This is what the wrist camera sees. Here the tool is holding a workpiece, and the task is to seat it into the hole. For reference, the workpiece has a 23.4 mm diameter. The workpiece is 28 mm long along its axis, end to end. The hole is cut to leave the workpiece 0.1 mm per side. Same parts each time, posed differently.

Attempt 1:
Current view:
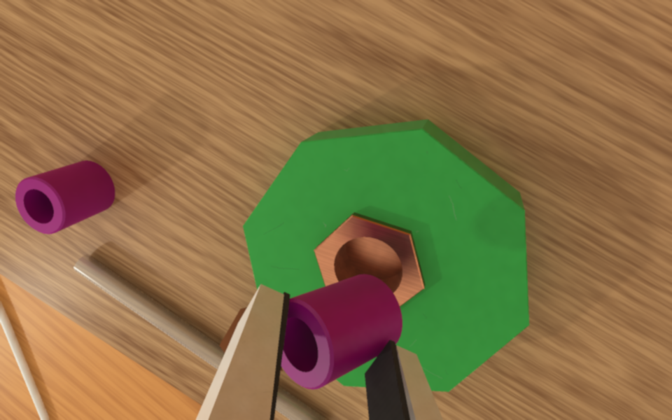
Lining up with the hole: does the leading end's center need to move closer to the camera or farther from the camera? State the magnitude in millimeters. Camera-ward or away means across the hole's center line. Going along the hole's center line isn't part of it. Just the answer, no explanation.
1 mm closer
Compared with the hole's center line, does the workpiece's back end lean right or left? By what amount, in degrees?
29° left
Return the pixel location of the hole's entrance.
(367, 269)

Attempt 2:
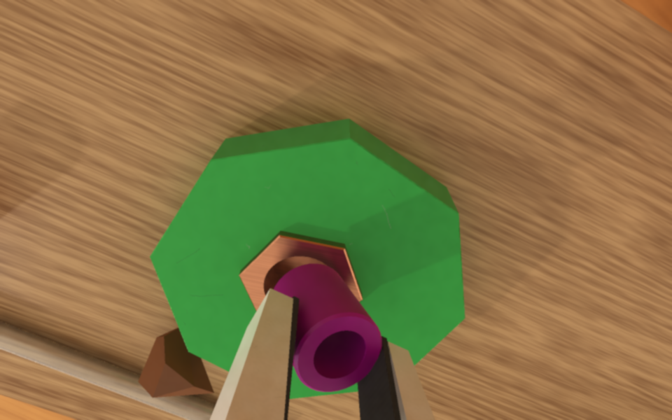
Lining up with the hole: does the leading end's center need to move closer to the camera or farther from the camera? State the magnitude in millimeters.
1 mm farther
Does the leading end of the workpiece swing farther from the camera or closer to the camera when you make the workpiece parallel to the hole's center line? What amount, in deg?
9° closer
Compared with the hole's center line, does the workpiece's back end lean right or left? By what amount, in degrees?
19° right
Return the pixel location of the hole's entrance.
(301, 288)

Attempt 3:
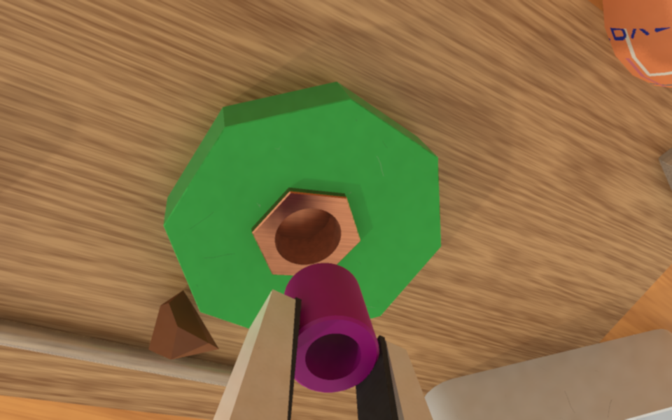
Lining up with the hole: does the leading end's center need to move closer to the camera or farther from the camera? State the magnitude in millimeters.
3 mm closer
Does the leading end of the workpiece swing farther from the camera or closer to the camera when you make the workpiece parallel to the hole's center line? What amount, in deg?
11° closer
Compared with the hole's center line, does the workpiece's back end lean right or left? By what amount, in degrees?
4° left
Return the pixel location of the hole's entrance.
(308, 237)

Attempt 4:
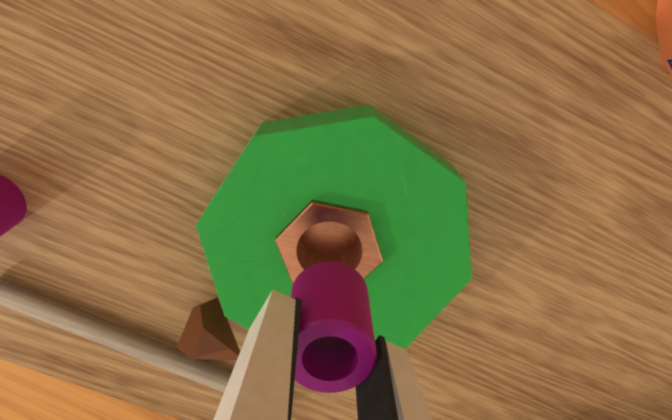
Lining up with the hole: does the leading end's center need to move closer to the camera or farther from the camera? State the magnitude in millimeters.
0 mm
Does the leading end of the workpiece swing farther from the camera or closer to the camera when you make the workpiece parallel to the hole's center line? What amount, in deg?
0°
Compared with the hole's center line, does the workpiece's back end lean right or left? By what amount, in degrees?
0°
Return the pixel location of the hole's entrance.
(329, 251)

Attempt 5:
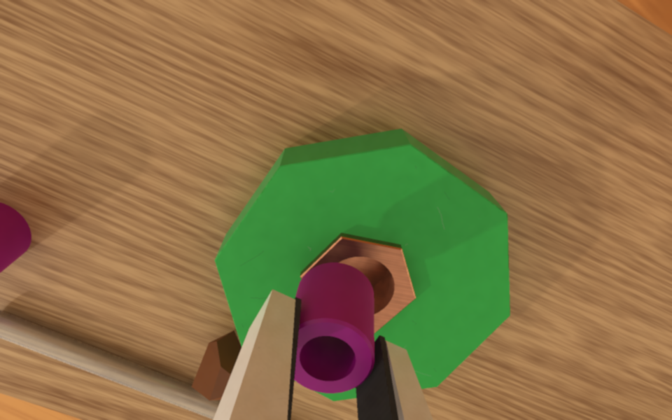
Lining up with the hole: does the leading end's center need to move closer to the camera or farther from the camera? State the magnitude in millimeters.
5 mm farther
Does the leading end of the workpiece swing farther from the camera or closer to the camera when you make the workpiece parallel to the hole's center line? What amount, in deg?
1° closer
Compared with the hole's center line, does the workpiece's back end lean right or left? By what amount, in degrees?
5° left
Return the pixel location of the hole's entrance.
(358, 288)

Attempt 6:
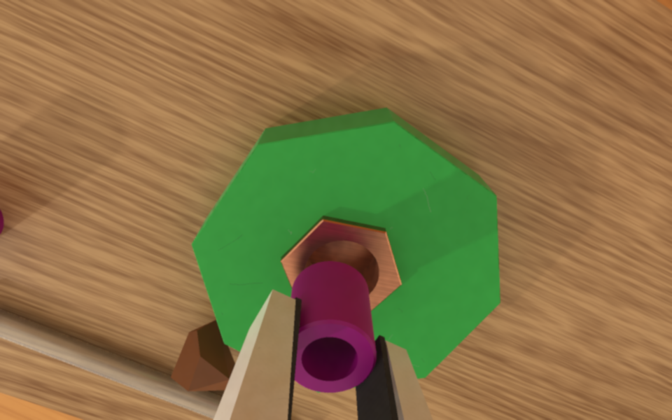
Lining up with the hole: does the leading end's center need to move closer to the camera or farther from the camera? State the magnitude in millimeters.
2 mm closer
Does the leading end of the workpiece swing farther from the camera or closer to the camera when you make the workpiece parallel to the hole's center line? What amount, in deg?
0°
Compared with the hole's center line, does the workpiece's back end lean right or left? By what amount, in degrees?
0°
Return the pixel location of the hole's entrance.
(341, 273)

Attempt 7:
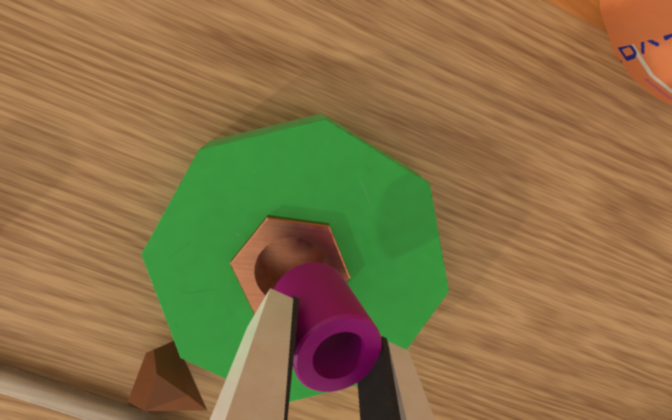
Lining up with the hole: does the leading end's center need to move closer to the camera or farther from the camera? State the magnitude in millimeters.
3 mm closer
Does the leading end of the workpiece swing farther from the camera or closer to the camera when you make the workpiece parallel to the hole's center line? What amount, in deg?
6° farther
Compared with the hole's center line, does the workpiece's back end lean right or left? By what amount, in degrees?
14° right
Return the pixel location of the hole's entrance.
(290, 271)

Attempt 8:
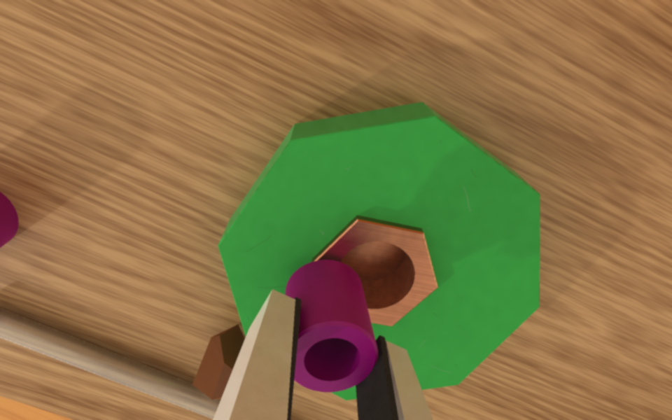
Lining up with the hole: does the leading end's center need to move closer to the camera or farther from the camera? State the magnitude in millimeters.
4 mm closer
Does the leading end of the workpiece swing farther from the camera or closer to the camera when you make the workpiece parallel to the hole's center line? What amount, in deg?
3° farther
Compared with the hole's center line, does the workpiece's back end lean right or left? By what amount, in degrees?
4° right
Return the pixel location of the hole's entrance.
(375, 276)
